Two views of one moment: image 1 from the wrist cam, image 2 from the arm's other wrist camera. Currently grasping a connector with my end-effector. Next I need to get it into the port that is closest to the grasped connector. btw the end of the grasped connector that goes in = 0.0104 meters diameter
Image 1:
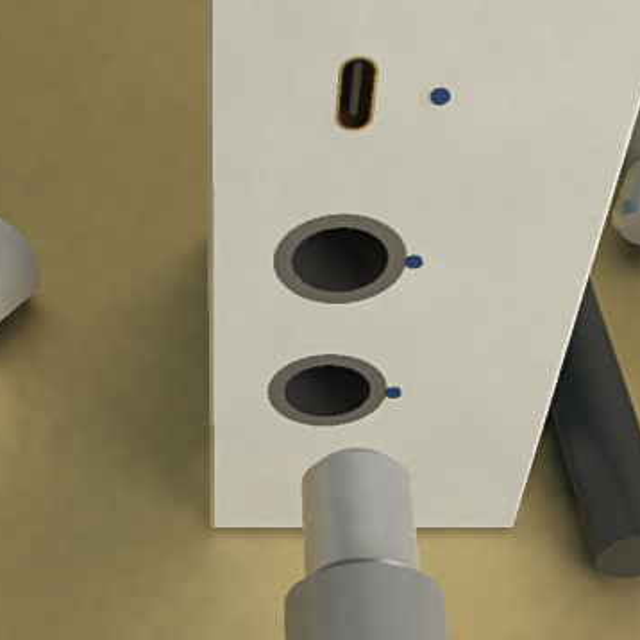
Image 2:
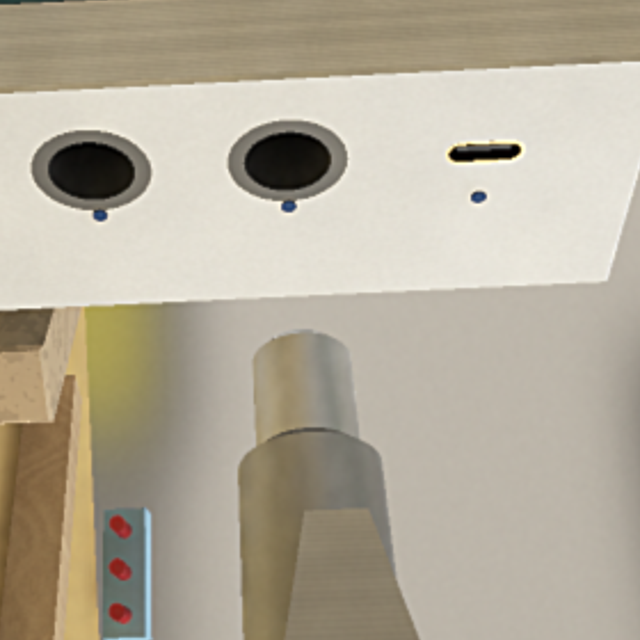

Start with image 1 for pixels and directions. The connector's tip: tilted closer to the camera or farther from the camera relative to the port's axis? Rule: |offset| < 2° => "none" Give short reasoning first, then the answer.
Tip at [354, 469]
10 mm back along its center line: [361, 562]
If it were straight, that would be at [361, 563]
The difference has a component of 0.3 px closer to the camera
At about 5.56 px/mm, that's 0.3 / 5.56 = 0.1 mm
Its back end leans asin(0.1 / 10) = 1° that way, so its tip points farther from the camera
Answer: none

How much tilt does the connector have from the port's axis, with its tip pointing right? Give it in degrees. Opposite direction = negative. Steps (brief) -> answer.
Tip at [354, 469]
10 mm back along its center line: [361, 562]
If it were straight, that would be at [361, 563]
The difference has a component of 0.6 px left
At about 11.02 px/mm, that's 0.6 / 11.02 = 0.1 mm
Its back end leans asin(0.1 / 10) = 1° that way, so its tip points right
Answer: 1
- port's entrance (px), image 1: [340, 260]
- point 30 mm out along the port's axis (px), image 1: [357, 495]
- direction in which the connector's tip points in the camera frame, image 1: [-0.01, -0.71, 0.70]
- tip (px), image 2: [300, 348]
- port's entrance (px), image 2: [287, 161]
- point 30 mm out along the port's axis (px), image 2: [302, 373]
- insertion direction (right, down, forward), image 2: [-0.02, -0.72, 0.70]
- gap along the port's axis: 27.0 mm
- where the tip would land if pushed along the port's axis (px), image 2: [287, 161]
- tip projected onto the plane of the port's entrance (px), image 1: [339, 260]
